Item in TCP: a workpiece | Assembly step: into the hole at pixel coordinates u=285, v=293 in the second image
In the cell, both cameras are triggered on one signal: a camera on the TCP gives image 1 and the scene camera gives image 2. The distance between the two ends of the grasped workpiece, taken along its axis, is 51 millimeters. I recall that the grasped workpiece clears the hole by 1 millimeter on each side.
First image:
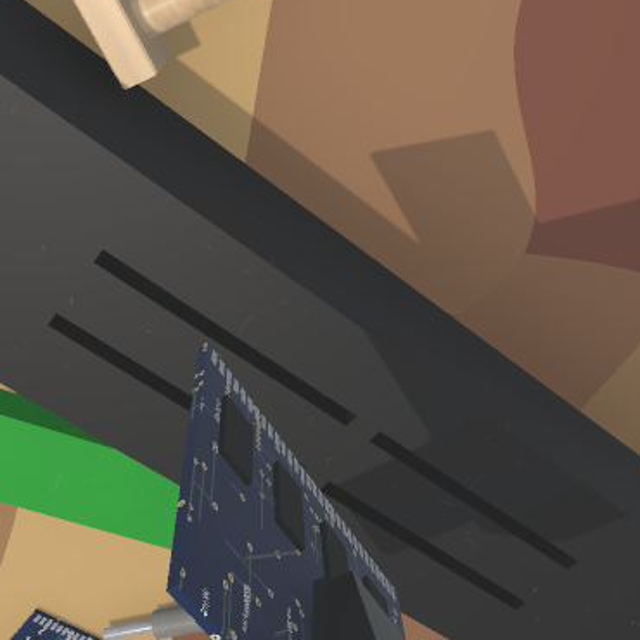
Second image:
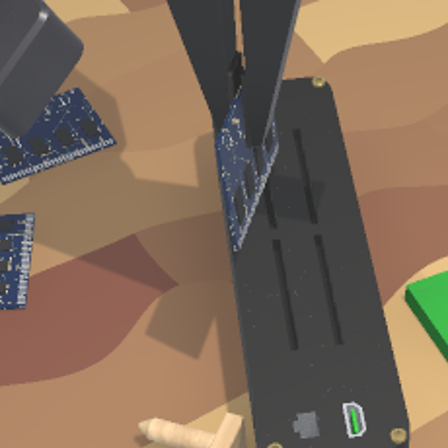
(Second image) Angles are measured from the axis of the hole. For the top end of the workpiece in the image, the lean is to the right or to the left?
left
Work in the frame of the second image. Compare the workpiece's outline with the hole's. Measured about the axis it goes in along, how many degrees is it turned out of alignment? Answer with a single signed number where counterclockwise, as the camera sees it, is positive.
-22 degrees
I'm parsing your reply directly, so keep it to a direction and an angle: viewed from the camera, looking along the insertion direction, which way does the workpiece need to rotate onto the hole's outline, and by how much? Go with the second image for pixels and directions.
counterclockwise 22°
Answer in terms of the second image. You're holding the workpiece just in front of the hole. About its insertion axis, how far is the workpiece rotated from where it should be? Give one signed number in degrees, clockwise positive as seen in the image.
+22°
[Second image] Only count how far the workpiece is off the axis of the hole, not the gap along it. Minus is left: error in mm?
-8.7 mm
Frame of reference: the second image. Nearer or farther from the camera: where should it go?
nearer
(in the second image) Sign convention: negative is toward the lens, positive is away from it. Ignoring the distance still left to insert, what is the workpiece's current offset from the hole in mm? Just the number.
14.2
